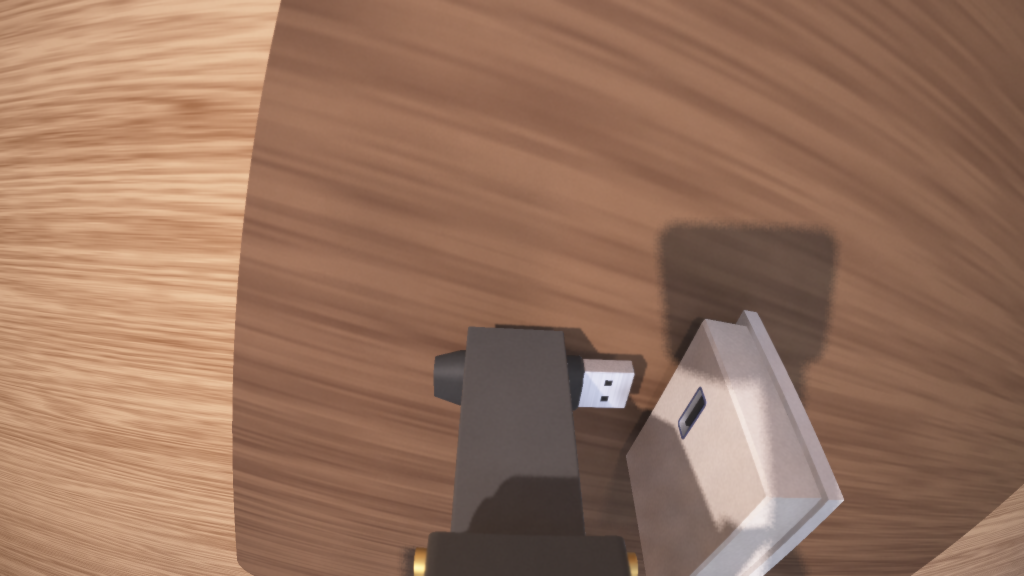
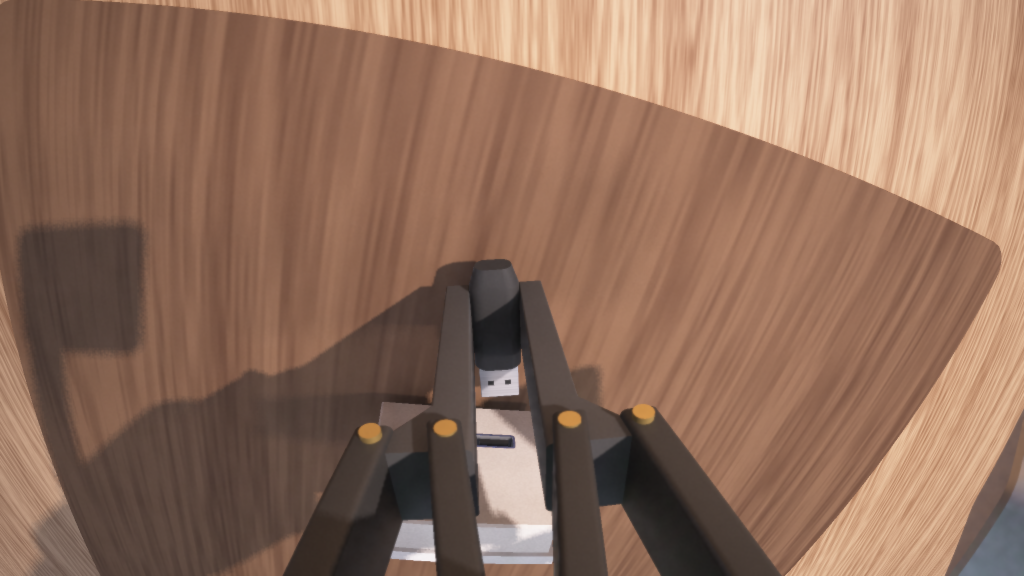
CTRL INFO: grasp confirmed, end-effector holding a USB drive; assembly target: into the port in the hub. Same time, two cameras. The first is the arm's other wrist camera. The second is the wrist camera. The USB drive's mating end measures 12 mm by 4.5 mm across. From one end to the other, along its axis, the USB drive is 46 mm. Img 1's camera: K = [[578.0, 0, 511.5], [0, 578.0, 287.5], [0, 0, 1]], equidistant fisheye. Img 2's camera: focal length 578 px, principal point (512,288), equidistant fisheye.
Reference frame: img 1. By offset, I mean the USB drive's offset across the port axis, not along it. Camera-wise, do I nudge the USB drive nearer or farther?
nearer
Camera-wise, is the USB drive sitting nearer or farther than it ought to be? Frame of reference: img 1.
farther
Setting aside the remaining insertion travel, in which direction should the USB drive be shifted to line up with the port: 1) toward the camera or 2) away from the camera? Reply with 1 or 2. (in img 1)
1
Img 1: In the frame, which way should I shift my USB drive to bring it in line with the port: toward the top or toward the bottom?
bottom
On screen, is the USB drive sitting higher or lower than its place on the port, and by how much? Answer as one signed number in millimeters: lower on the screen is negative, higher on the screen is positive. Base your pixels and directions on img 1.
+4.9 mm
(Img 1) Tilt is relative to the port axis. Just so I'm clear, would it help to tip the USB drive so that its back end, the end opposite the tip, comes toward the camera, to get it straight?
Yes
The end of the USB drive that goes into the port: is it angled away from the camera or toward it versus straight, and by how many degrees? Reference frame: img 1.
Toward the camera, 7°
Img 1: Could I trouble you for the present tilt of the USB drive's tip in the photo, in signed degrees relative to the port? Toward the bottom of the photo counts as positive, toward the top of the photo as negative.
-6°
